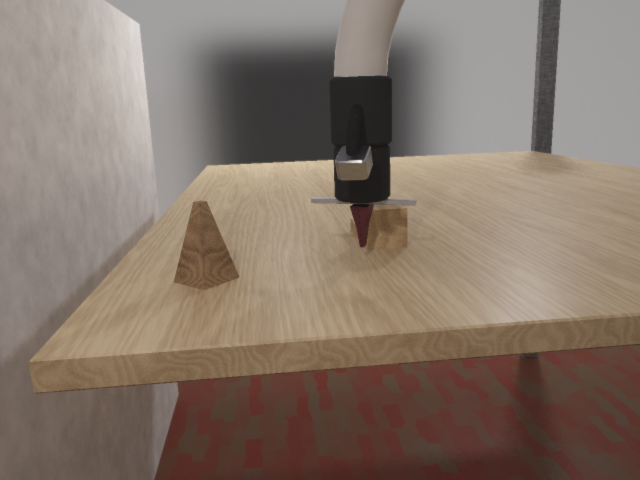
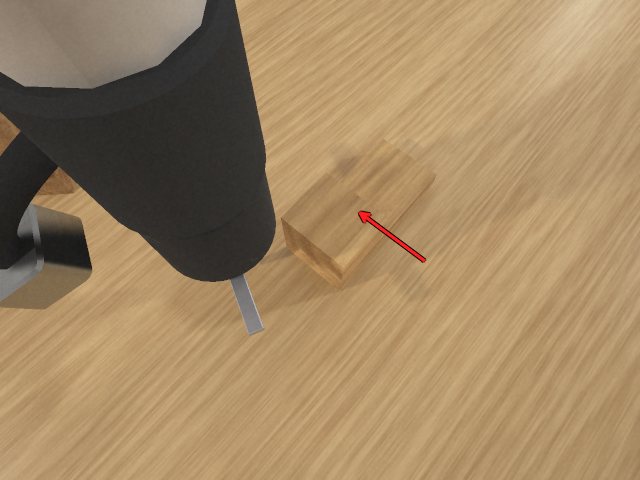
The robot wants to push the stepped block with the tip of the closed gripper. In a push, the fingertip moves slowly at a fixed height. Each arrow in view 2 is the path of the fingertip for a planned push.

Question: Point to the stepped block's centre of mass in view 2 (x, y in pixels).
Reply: [350, 218]
